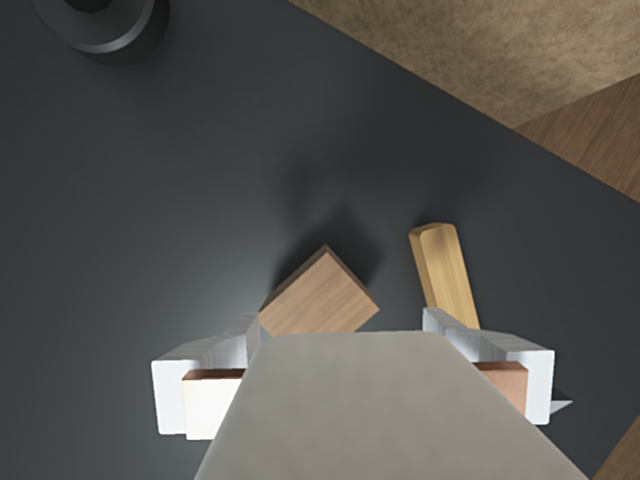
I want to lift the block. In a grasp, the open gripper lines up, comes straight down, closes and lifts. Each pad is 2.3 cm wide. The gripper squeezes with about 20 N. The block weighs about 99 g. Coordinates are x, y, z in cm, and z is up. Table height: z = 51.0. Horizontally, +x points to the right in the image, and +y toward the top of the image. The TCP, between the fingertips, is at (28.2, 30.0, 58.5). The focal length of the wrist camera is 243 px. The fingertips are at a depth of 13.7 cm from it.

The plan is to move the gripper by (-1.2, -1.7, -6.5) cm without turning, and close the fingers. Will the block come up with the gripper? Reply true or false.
false

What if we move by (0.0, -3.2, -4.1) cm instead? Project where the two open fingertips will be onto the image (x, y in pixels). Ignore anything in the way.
(274, 345) and (397, 342)

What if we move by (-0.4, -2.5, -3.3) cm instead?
(266, 342) and (396, 339)

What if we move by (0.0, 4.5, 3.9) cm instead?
(231, 270) and (471, 263)
